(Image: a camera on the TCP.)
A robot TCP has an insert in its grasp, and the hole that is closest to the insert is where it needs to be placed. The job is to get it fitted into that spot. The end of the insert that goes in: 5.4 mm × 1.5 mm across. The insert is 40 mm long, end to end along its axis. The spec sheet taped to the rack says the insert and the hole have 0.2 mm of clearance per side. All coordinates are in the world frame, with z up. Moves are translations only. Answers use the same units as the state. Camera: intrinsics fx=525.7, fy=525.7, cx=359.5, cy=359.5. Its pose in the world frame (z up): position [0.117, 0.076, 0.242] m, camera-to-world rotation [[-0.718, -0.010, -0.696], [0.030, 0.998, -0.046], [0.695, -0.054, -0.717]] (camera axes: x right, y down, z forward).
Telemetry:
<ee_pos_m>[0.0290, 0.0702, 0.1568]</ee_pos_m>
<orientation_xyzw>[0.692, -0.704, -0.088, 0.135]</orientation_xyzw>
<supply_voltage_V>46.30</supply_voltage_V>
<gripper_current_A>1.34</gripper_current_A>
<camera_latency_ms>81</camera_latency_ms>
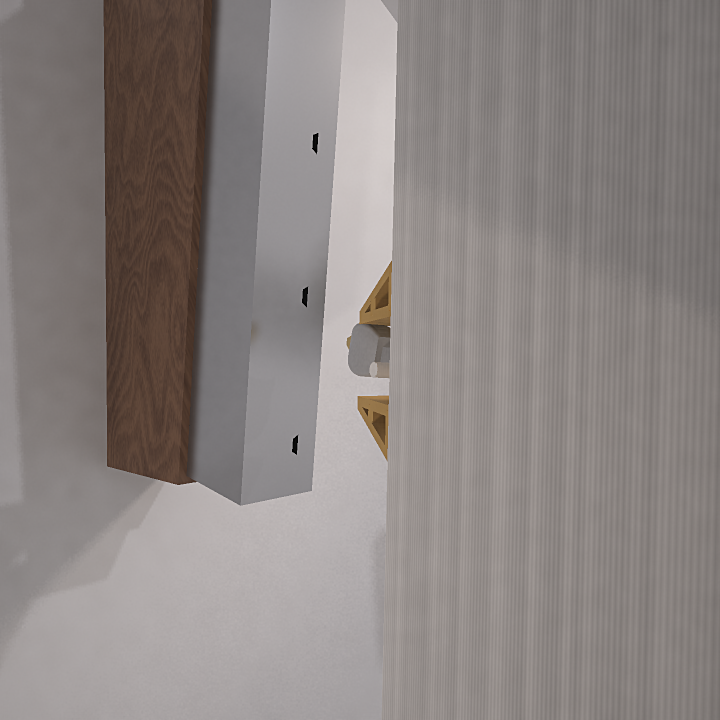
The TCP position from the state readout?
[0.0290, 0.0702, 0.1568]
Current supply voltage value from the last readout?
46.30 V
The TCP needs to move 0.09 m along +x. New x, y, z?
[0.1190, 0.0702, 0.1568]
